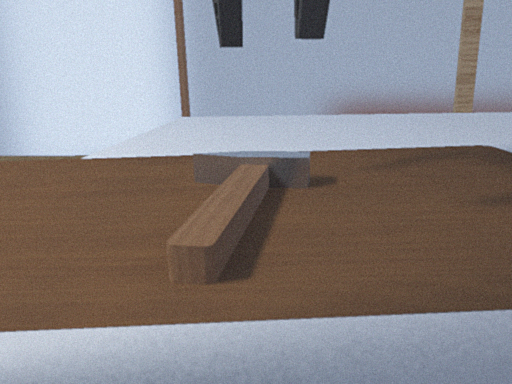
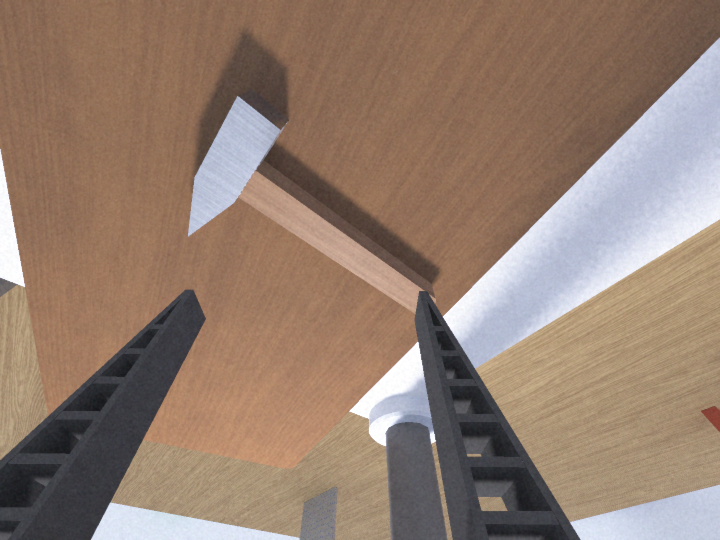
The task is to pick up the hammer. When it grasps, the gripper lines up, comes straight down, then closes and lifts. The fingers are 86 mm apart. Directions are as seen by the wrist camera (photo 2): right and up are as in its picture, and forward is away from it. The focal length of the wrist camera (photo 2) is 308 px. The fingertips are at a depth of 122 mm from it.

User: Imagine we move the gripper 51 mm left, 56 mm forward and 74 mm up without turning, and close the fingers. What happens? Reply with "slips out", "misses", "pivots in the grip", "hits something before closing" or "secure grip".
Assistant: secure grip

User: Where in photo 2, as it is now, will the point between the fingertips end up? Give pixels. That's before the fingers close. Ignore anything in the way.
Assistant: (236, 165)

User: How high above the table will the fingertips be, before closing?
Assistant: 13 mm

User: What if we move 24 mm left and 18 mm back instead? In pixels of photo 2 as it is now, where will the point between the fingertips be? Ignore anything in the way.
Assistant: (228, 311)

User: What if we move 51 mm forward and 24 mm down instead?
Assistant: (323, 336)

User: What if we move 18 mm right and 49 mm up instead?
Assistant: (354, 181)

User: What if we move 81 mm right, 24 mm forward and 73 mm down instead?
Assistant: (487, 453)

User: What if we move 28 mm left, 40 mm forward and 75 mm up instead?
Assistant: (267, 153)

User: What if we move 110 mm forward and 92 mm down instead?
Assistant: (332, 411)

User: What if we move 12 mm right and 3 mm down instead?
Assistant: (337, 312)
